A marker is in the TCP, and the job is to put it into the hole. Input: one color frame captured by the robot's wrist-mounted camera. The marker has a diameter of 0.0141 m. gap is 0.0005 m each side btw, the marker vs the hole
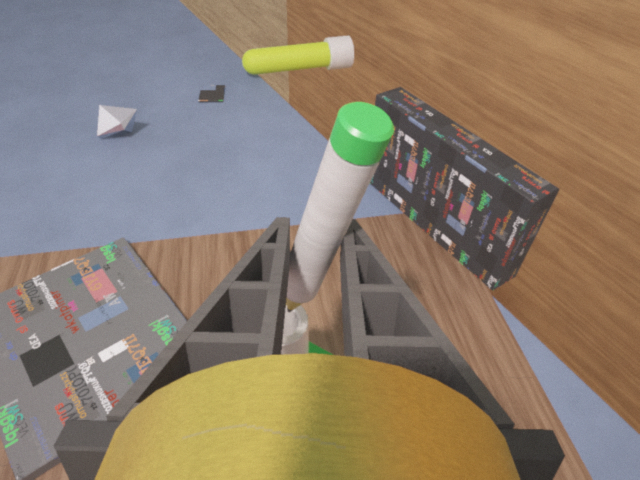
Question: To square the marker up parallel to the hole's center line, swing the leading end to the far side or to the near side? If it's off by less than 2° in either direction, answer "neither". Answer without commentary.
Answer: near side
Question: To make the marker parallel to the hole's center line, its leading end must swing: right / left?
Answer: right
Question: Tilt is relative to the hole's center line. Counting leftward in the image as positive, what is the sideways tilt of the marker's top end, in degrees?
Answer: -12°
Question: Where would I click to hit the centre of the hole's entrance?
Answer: (280, 320)
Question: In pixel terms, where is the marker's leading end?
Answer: (289, 311)
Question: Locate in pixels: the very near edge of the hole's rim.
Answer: (280, 336)
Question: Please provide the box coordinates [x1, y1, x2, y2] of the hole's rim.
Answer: [261, 305, 298, 336]
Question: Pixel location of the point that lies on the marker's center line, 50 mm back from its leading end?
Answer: (320, 233)
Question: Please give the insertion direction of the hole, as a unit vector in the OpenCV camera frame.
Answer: [-0.02, 0.69, 0.72]
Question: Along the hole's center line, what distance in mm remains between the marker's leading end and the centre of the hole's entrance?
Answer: 7 mm
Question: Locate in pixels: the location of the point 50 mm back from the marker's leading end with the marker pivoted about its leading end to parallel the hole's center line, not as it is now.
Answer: (285, 218)
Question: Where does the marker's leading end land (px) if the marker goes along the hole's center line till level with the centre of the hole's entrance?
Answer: (289, 321)
